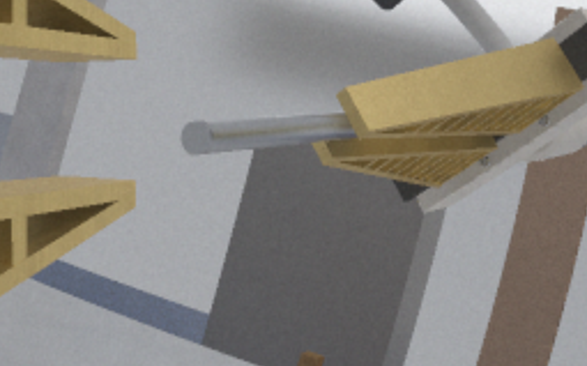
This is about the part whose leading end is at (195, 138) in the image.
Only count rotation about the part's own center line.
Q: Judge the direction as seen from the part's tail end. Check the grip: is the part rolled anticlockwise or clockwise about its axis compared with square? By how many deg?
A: Anticlockwise, 25.1°
